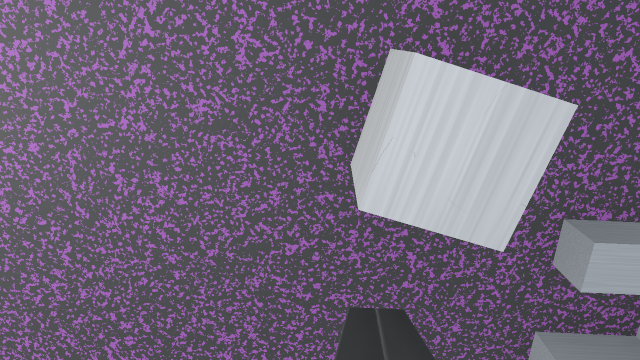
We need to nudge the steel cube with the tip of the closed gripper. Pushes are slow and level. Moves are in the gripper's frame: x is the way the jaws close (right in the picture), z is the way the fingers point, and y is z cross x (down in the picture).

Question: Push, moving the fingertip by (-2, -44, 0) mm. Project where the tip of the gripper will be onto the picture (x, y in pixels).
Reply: (379, 141)

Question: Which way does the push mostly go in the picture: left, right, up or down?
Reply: up

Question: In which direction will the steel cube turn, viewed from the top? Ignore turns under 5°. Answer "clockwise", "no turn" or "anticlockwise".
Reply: clockwise

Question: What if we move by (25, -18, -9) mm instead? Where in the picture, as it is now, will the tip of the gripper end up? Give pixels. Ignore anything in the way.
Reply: (510, 281)

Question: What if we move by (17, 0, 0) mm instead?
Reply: (445, 324)

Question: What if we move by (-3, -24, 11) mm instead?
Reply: (366, 212)
